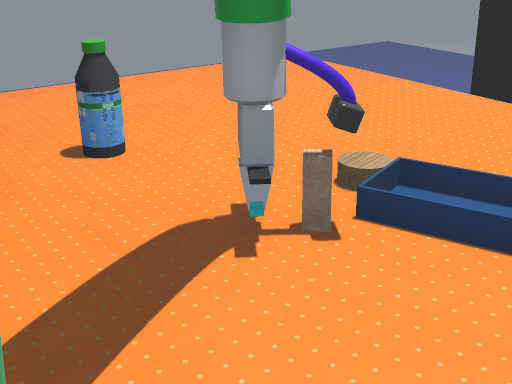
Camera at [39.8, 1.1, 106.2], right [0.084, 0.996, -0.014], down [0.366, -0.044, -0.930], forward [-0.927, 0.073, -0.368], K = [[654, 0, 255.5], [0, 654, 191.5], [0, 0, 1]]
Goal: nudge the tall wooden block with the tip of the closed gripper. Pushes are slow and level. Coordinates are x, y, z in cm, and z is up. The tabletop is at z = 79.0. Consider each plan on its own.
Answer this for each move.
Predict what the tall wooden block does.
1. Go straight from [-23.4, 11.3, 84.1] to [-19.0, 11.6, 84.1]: It starts to tip over.
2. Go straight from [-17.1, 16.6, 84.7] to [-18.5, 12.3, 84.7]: It starts to tip over.
